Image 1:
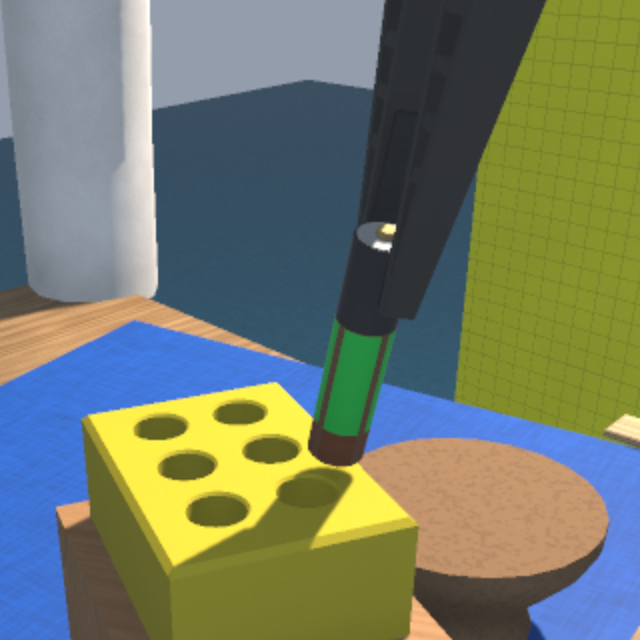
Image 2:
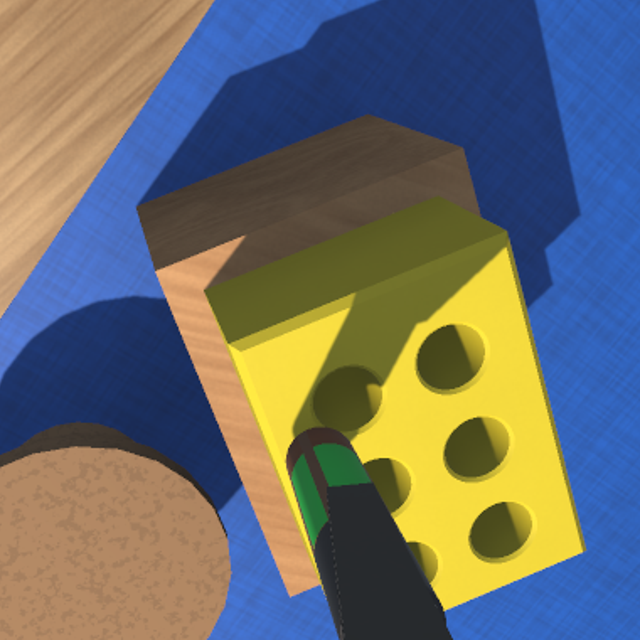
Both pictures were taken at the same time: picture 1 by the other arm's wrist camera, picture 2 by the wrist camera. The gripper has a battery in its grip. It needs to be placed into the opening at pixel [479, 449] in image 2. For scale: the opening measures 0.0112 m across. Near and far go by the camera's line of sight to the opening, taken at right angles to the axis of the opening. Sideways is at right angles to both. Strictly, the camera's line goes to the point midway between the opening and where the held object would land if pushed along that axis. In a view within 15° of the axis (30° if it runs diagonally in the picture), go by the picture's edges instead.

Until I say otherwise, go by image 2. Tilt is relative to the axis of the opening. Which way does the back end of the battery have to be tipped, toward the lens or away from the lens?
Away from the lens
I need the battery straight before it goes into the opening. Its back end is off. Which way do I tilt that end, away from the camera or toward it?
Away from the camera.
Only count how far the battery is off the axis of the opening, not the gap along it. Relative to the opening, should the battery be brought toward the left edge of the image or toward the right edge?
It should be brought toward the right edge.
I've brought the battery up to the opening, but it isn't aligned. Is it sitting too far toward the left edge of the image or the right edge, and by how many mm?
The left edge, 20.9 mm
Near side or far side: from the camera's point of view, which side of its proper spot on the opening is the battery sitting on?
Near side
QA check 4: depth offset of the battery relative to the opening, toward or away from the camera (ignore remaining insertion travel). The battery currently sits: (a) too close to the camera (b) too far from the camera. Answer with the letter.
a
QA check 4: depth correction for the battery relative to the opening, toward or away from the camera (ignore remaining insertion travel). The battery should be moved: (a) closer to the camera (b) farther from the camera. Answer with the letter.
b
